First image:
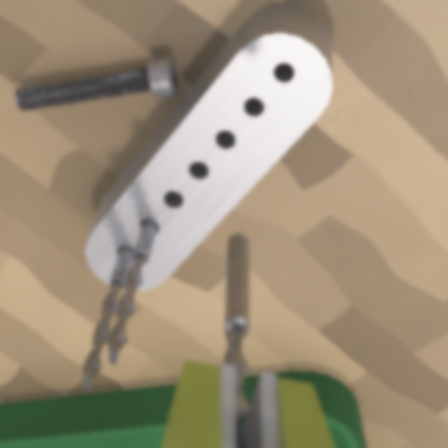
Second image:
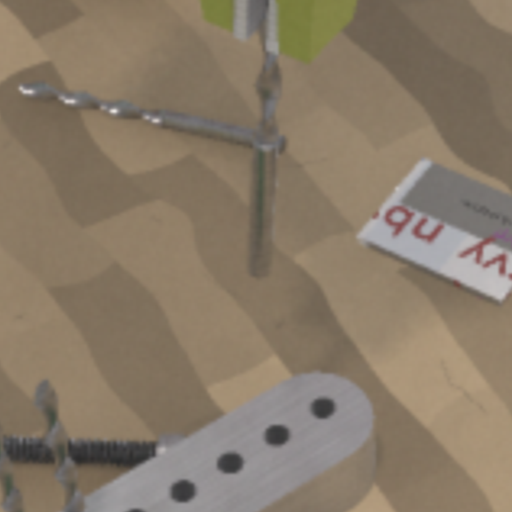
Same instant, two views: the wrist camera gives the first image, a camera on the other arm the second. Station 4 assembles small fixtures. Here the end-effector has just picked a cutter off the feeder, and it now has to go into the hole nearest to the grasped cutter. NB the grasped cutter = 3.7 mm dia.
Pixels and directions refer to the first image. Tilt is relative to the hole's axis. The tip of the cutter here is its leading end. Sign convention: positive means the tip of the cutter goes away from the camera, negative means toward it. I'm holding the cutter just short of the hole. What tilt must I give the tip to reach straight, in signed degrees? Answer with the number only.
-7
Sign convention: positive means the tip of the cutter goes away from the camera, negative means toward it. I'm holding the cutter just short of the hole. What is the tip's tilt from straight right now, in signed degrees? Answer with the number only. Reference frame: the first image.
7
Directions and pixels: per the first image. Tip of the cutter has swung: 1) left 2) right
1
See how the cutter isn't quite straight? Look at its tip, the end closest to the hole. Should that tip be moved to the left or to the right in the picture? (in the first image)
Right
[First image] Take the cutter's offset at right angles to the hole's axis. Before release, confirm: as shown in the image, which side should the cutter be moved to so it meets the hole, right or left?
Left
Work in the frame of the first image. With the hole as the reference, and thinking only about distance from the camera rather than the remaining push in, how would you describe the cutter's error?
Further from the camera than the target
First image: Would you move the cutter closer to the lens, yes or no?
Yes
